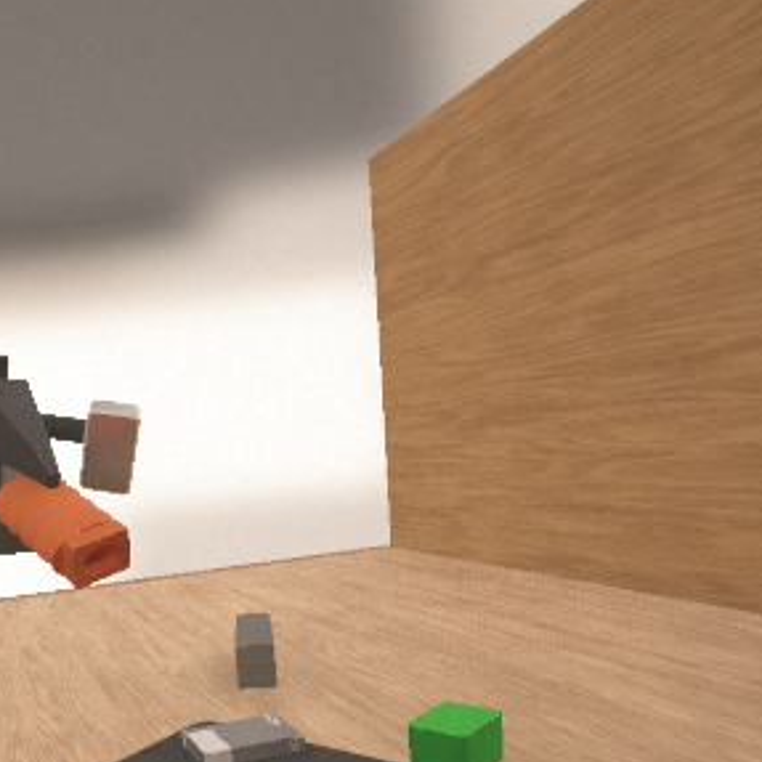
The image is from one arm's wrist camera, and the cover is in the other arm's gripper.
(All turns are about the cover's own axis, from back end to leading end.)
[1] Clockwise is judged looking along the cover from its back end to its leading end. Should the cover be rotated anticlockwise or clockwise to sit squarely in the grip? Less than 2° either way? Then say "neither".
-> anticlockwise
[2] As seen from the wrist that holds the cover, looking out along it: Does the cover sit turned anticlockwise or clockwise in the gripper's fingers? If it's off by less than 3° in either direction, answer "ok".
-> clockwise
